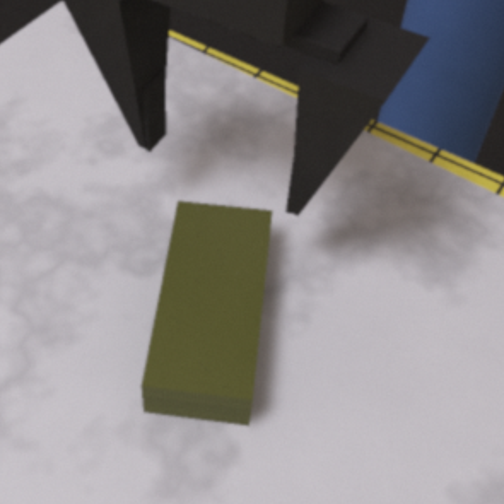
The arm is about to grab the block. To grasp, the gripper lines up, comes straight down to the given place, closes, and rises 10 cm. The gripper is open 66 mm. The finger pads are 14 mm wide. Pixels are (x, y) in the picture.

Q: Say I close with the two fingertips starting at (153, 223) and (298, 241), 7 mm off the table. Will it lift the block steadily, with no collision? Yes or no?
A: Yes
